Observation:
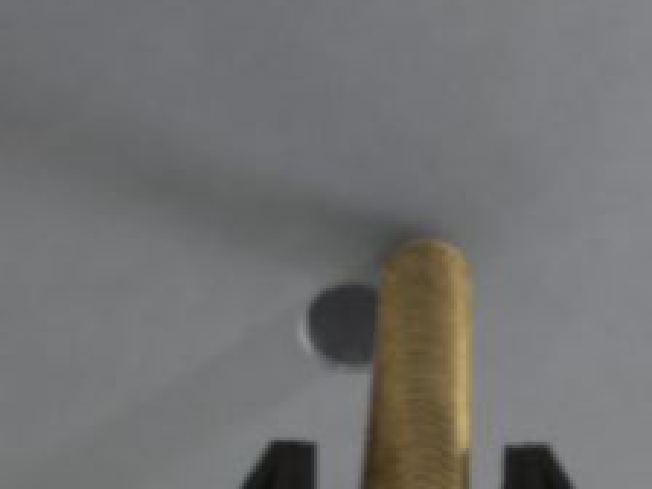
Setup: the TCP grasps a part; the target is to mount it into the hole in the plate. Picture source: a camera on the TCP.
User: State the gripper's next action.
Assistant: Shift the part 8.2 mm left and 8.0 mm farther from the camera. Then push it straight in.
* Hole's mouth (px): (351, 328)
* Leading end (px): (426, 276)
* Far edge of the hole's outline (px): (350, 368)
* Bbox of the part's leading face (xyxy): [384, 238, 468, 313]
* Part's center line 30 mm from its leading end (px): (418, 420)
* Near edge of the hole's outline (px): (353, 287)
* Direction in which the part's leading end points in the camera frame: [0.02, -0.47, 0.88]
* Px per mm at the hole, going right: 8.7
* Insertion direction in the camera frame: [0.00, -0.50, 0.87]
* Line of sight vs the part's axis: 28 deg
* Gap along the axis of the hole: 1.2 mm
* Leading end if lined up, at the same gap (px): (351, 334)
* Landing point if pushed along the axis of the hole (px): (426, 271)
